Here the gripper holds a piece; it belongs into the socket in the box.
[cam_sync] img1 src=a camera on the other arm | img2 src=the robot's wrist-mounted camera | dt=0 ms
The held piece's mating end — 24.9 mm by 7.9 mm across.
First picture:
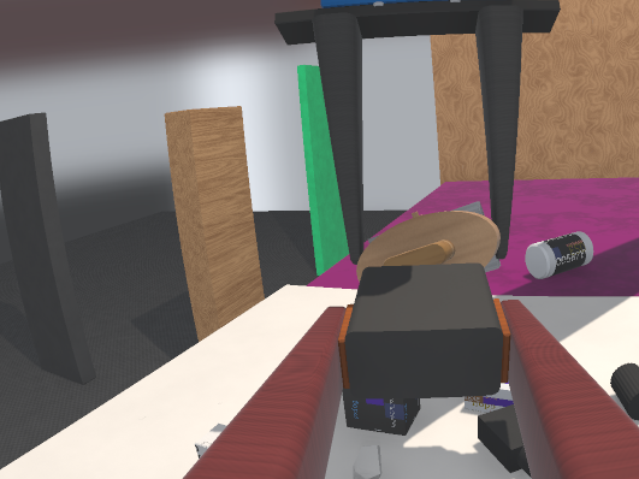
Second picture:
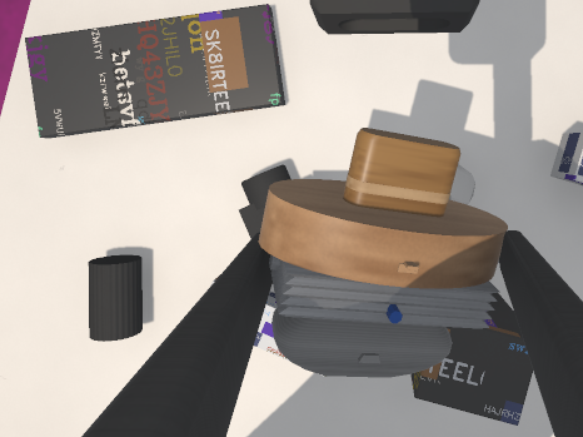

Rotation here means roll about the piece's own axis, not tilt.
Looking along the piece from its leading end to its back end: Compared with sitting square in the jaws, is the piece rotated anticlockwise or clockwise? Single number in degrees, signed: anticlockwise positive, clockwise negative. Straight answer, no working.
16.8
